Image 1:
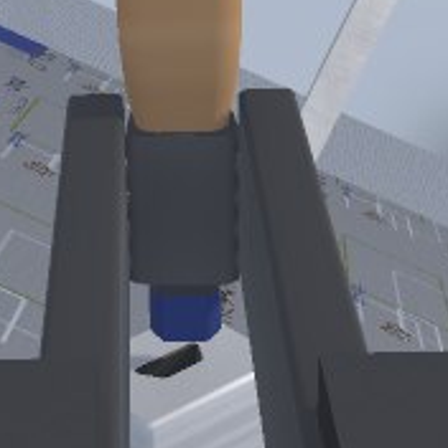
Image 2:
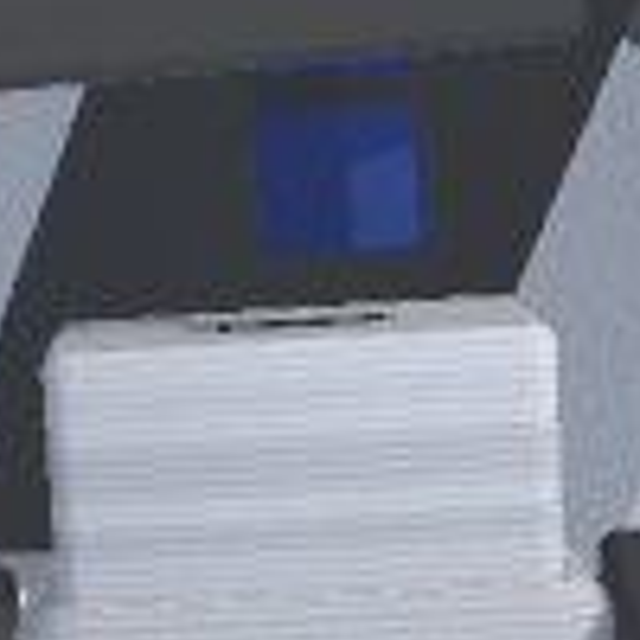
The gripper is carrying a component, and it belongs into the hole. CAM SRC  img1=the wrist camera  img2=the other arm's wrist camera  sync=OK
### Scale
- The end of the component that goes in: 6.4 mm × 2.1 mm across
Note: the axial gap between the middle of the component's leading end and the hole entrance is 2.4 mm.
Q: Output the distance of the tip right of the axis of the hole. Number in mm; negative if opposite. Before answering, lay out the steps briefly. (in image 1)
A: Tip at (185, 335), hole at (173, 362)
Gap along the axis ≈ 2.4 mm
Pushed straight in, it lands at (185, 358)
Its miss has a component of 11.8 px right
Scale that way ≈ 11.07 px/mm
Offset = 11.8 / 11.07 = 1.1 mm
So: 1.1
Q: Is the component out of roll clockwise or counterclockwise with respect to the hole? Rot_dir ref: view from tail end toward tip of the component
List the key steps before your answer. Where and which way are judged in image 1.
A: Across its tip, its midline runs from (150, 335) to (220, 335)
Matched to the hole, that would run from (158, 348) to (211, 323)
So it's rolled about 42° clockwise
So: clockwise
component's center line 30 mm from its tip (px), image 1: (179, 22)
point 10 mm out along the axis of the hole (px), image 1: (172, 266)
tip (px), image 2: (325, 249)
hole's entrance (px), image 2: (292, 323)
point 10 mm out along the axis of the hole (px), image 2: (276, 22)
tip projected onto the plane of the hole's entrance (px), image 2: (329, 321)
